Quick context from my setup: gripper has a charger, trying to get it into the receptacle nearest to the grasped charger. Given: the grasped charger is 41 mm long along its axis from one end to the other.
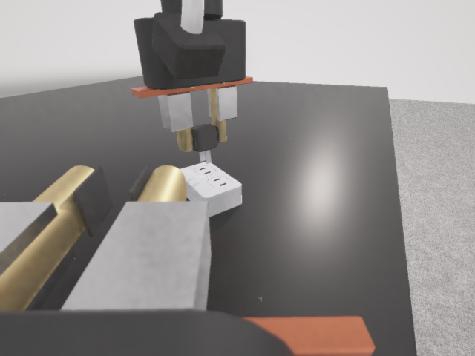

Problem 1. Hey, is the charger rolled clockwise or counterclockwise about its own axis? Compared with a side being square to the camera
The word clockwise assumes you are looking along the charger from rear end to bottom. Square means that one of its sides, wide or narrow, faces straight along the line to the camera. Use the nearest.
Counterclockwise
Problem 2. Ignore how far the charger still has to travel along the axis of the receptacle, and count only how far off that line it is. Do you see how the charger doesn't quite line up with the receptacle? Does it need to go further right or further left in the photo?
It needs to go further left.
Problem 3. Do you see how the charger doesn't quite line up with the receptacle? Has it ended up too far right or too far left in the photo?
It's ended up too far right.
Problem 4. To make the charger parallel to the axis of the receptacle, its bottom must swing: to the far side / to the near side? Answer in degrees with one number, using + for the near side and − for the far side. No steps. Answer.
-5
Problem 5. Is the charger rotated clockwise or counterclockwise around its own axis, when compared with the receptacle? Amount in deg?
Can't tell exactly from this view: somewhere between 25° clockwise and 13° counterclockwise. I'd look again from closer, or from another side.
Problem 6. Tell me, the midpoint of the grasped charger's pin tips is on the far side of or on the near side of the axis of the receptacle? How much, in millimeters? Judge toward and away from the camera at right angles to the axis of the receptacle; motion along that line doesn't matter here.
Hard to tell from this view: somewhere between 8 mm to the near side and 3 mm to the far side. I'd look again from closer, or from another side.
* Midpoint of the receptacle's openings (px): (205, 170)
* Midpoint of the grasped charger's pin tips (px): (205, 162)
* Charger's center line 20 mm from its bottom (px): (203, 145)
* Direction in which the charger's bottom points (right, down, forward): [0.08, 0.91, 0.40]
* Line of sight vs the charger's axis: 71°
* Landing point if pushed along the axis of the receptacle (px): (206, 171)
